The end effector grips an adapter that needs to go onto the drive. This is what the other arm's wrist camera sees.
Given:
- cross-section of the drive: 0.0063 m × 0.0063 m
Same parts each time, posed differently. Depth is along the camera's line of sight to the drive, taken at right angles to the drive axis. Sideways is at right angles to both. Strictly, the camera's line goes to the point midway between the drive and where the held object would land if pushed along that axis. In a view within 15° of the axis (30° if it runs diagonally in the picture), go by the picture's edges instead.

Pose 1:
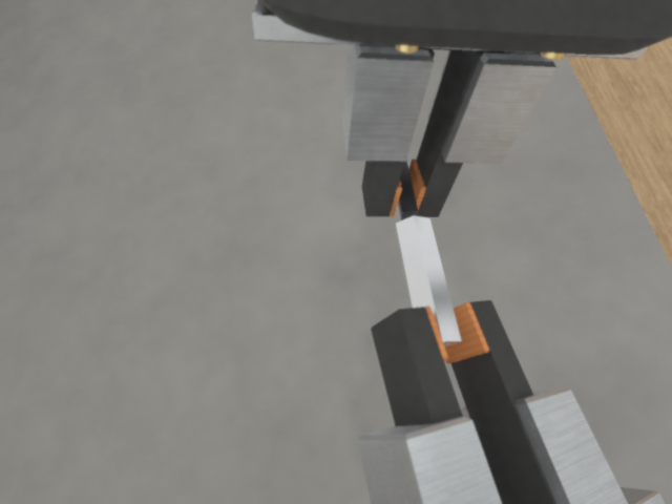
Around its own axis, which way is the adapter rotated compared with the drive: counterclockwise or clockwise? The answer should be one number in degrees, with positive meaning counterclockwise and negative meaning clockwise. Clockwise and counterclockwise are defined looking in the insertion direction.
0
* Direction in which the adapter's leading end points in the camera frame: [-0.09, -0.90, 0.43]

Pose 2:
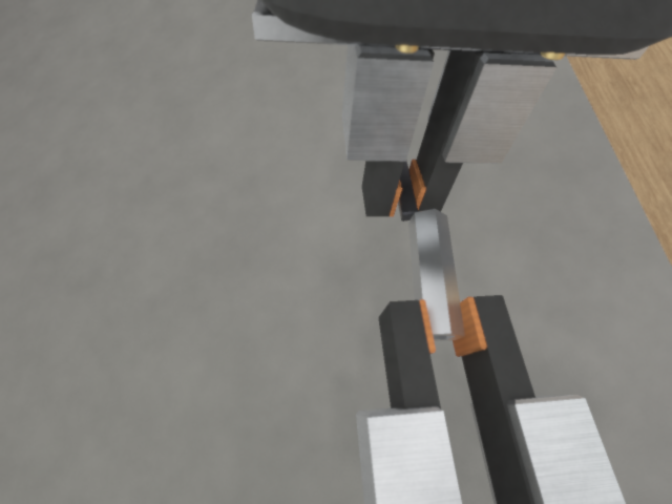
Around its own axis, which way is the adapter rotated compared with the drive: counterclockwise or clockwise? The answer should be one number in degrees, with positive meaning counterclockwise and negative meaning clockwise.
-14
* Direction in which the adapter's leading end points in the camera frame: [0.03, -0.90, 0.43]

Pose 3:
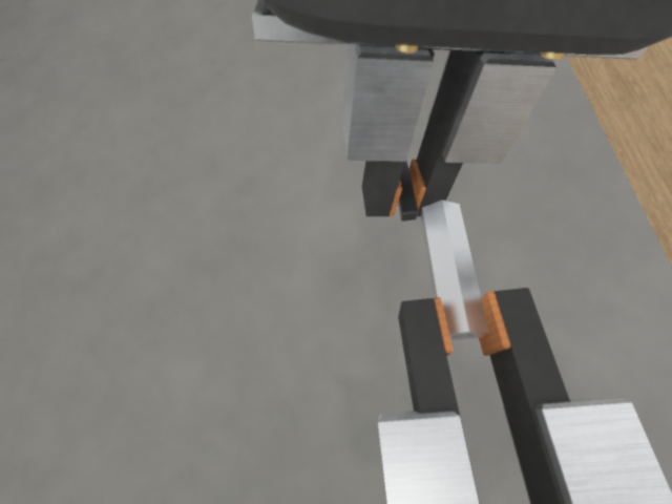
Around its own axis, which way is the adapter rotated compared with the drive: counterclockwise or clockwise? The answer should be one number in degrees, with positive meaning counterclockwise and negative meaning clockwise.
2
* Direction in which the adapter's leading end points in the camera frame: [-0.02, -0.90, 0.43]

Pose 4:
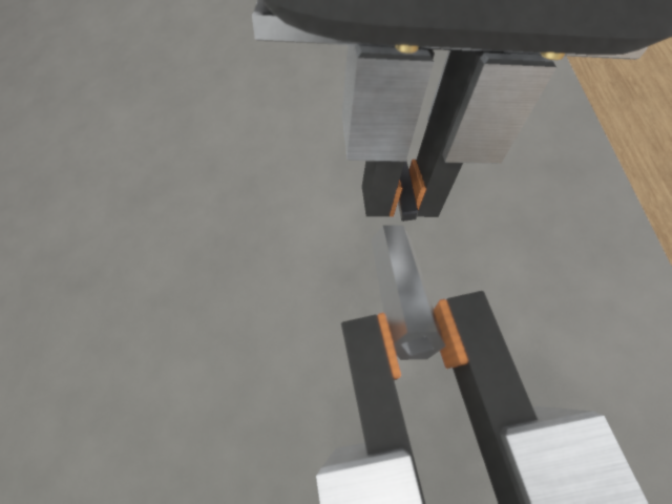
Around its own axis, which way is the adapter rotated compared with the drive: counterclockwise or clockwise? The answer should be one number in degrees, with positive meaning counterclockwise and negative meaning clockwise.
21
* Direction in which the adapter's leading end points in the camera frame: [-0.02, -0.65, 0.76]

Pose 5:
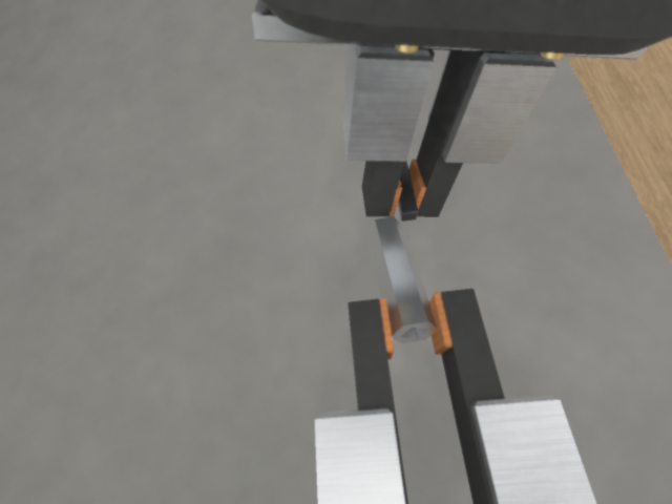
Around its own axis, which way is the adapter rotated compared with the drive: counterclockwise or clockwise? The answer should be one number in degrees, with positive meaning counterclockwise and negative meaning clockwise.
-30
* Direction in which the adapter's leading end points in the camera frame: [-0.10, -0.75, 0.65]

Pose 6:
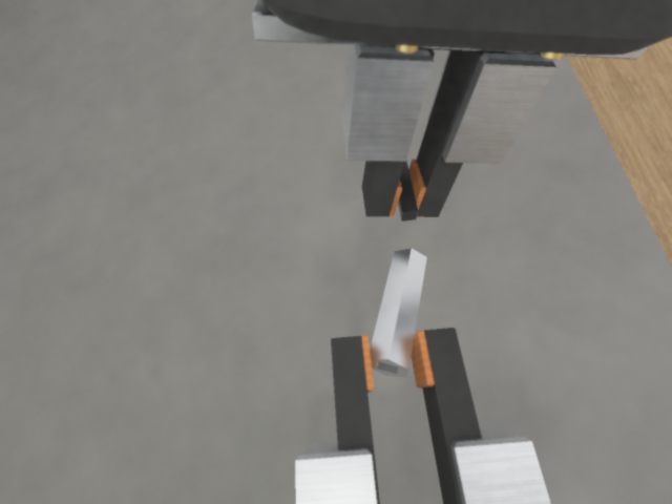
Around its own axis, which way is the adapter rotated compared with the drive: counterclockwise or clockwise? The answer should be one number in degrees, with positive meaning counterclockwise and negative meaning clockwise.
-2
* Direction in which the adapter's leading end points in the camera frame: [0.30, -0.75, 0.59]

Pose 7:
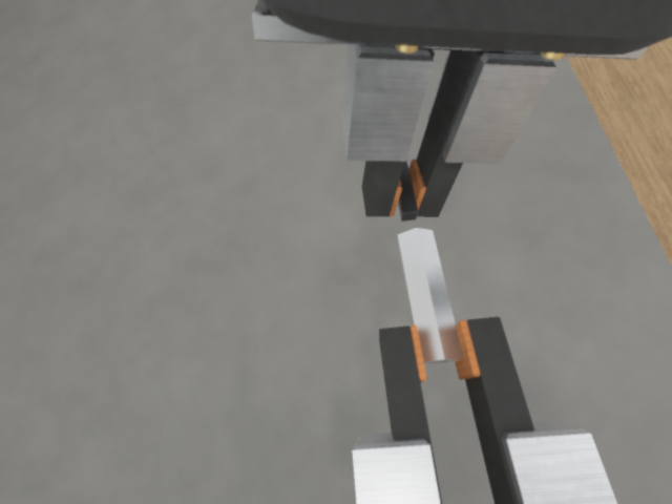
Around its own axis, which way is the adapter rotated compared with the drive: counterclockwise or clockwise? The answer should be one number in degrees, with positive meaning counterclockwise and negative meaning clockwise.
0
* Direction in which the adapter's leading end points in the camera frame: [-0.08, -0.90, 0.43]

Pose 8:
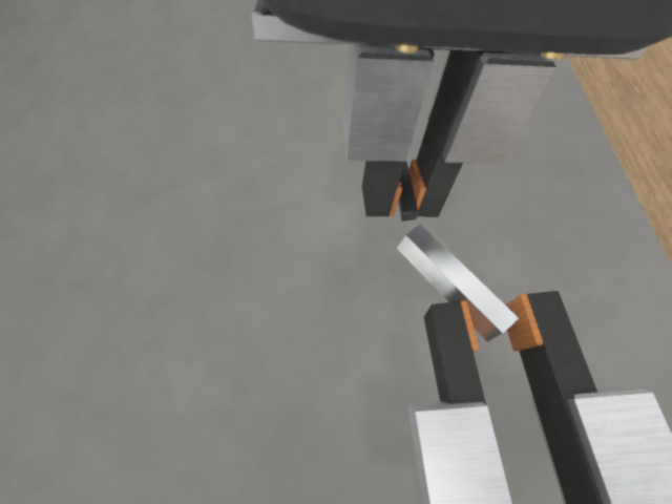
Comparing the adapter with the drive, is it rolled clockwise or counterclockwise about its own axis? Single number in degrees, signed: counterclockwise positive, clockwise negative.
-31
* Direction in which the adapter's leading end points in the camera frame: [-0.62, -0.71, 0.34]
